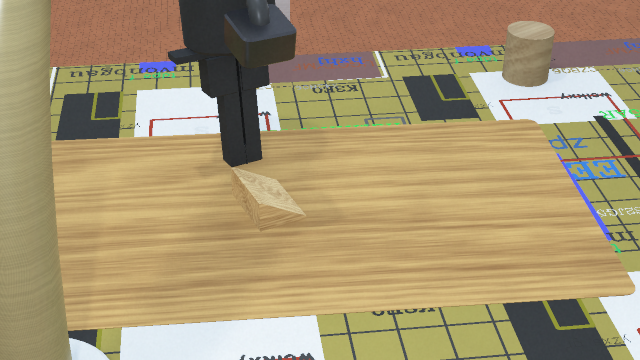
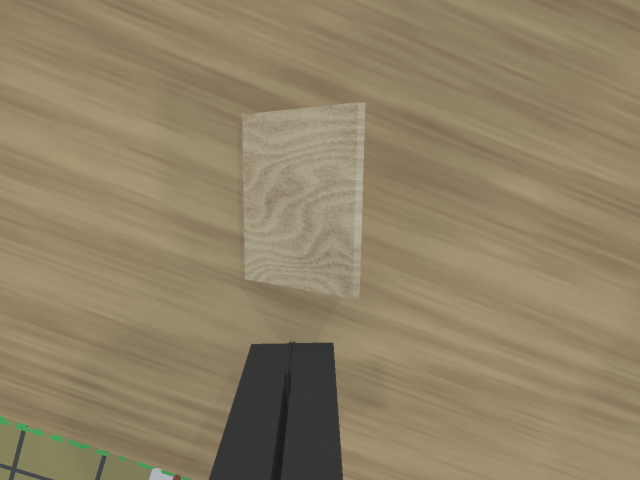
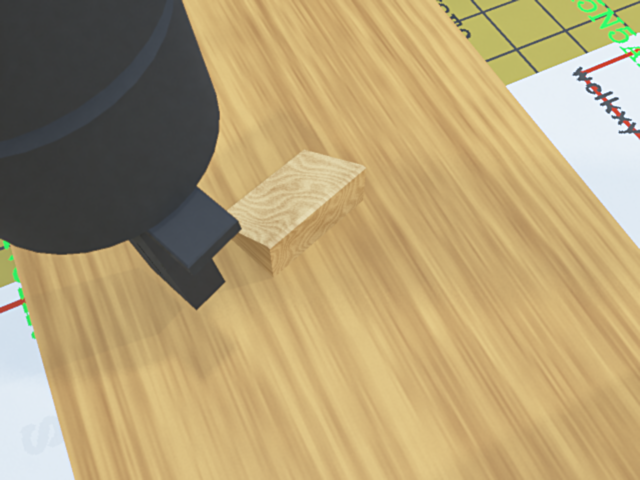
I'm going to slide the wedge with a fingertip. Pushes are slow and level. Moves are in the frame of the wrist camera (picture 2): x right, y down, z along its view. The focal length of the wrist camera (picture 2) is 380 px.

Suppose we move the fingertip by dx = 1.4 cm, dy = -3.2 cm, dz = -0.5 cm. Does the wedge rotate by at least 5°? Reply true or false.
true

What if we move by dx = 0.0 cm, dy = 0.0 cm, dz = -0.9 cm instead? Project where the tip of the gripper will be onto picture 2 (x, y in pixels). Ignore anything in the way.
[291, 371]
